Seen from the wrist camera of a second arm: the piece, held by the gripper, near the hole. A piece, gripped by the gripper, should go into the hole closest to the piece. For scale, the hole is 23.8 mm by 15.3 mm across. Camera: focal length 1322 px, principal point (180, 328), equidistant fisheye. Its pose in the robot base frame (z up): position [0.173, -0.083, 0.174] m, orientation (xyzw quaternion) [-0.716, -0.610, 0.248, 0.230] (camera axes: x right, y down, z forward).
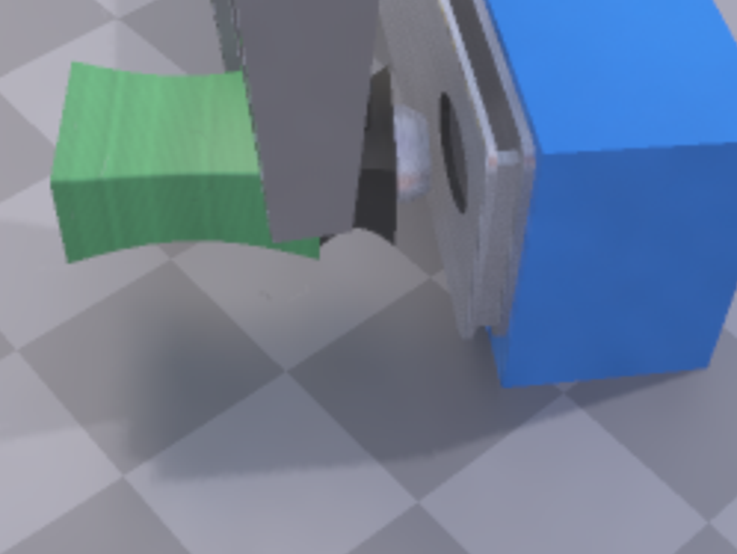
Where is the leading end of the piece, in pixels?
(426, 153)
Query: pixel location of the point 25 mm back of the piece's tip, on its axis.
(281, 155)
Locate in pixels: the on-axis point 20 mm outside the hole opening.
(336, 160)
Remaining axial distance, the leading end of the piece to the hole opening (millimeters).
4.2 mm
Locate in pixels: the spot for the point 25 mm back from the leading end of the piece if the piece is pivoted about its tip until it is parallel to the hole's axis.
(281, 164)
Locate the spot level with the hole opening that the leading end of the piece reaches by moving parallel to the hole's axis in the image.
(450, 151)
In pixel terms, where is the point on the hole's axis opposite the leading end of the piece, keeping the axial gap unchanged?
(428, 153)
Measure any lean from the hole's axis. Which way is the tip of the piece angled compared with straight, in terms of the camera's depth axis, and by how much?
Toward the camera, 5°
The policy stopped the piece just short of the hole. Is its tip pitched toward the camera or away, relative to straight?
Its tip is pitched toward the camera.
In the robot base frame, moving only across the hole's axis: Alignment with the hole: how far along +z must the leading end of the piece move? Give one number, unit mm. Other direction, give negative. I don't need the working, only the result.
1.2
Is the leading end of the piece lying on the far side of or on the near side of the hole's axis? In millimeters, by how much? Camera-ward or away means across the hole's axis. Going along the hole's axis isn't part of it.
Unclear from this view: somewhere between 4.0 mm to the near side and 8.0 mm to the far side. I'd look again from closer, or from another side.
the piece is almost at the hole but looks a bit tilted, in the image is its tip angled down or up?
its tip is angled down.
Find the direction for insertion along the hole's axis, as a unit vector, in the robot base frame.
[0.09, 1.00, 0.00]
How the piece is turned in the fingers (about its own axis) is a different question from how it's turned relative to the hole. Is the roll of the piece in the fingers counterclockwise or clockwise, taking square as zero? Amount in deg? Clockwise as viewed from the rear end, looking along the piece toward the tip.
14° clockwise
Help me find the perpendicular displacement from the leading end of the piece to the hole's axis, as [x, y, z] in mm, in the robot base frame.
[1.4, -0.1, 1.2]
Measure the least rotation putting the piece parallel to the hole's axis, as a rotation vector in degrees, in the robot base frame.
[-1, 0, 6]
